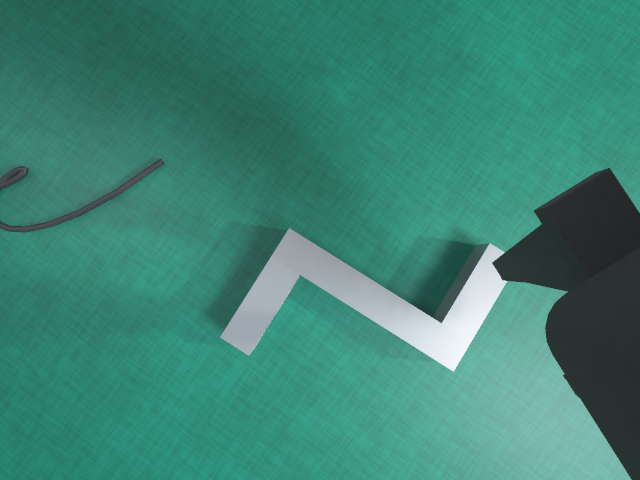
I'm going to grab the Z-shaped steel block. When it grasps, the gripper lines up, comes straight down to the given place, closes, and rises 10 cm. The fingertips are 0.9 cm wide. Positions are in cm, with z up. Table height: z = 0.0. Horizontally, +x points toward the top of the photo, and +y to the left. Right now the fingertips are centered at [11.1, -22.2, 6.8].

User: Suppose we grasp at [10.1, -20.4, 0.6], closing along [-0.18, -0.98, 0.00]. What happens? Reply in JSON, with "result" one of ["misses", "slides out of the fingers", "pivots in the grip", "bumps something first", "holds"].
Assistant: {"result": "bumps something first"}
